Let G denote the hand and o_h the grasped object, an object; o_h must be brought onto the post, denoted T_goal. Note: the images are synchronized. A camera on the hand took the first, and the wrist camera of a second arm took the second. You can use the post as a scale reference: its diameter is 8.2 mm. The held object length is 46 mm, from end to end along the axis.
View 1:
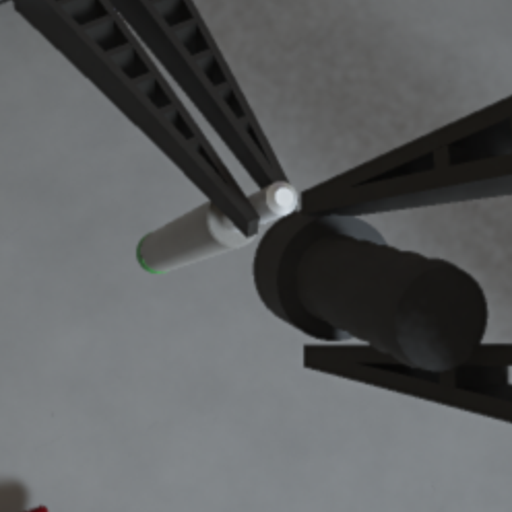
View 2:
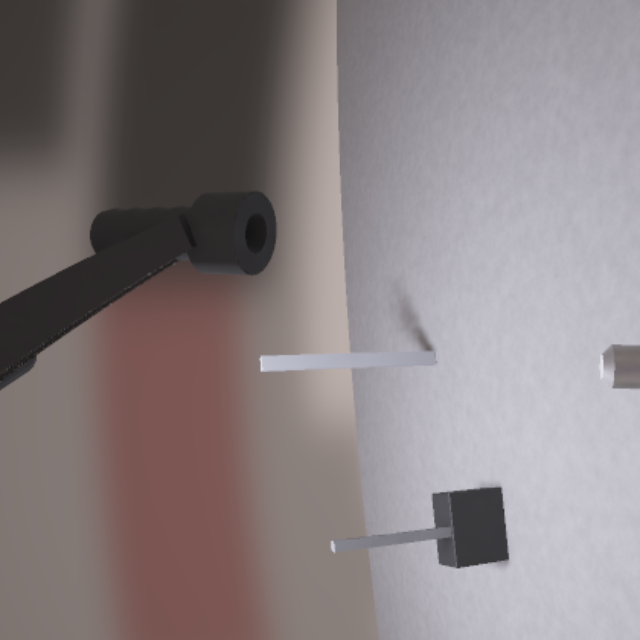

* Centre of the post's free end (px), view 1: (284, 197)
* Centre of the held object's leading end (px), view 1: (308, 267)
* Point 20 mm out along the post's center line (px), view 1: (315, 183)
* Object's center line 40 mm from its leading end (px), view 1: (420, 310)
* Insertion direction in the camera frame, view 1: [-0.12, 0.00, 0.99]
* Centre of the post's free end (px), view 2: (601, 366)
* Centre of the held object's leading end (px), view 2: (256, 233)
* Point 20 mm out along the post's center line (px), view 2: (492, 366)
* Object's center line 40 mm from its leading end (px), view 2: (121, 233)
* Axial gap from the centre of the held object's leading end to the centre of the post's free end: 0.0710 m
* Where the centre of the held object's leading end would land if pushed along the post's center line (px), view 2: (591, 224)
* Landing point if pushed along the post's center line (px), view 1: (193, 291)
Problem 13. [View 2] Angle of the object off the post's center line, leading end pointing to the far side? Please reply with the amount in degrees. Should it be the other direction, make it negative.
-10
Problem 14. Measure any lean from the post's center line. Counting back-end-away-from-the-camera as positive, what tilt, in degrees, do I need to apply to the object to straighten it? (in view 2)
-10 degrees
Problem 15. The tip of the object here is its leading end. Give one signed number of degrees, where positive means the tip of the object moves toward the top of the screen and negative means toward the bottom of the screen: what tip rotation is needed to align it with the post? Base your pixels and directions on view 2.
5
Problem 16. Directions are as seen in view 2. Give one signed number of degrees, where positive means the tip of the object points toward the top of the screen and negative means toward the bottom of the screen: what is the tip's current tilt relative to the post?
-5
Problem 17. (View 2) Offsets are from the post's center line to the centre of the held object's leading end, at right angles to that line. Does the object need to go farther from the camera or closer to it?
Closer to the camera, by 16.4 mm.
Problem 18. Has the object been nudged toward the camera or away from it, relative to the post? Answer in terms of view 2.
Away from it
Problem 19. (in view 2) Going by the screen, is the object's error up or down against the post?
The error is up on the screen.
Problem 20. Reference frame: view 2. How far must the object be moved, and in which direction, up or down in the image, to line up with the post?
27.6 mm down
